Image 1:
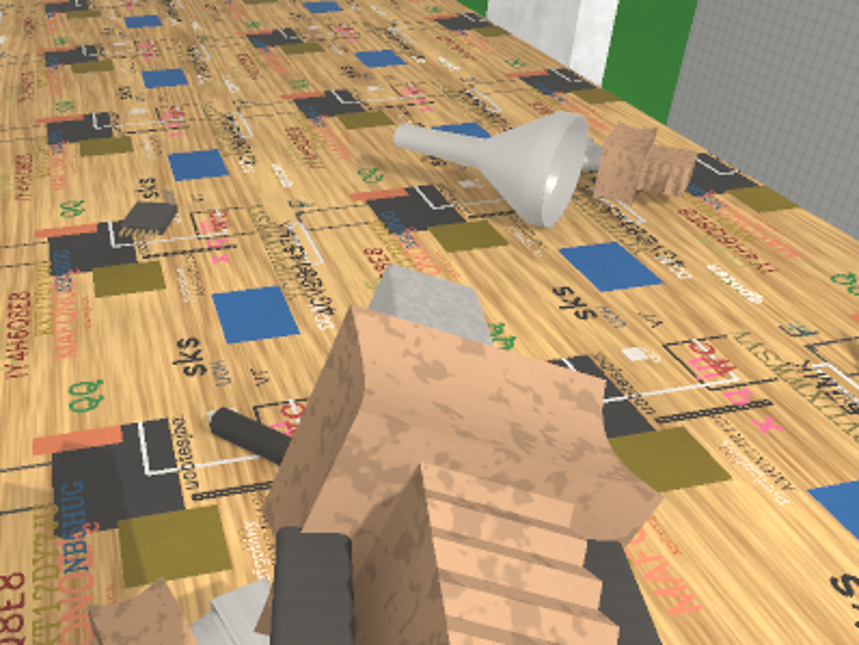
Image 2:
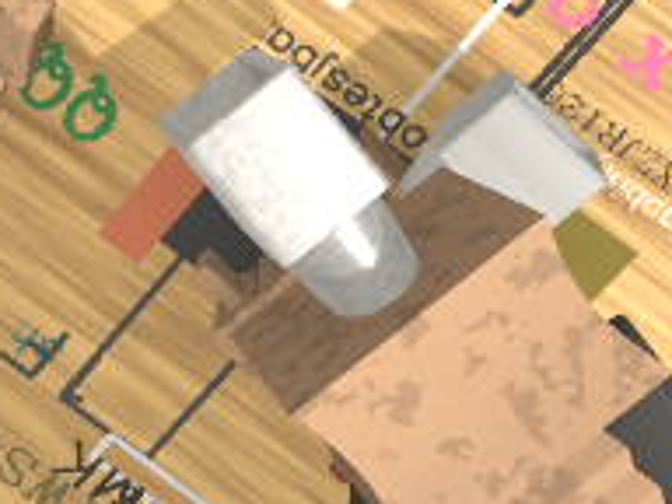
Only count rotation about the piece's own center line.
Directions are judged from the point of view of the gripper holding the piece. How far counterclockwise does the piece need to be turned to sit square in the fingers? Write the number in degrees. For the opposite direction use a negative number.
+18.2
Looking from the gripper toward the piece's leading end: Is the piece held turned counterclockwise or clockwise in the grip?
Clockwise
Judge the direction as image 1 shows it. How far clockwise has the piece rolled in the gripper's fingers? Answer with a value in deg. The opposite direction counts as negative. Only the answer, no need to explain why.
+18.2
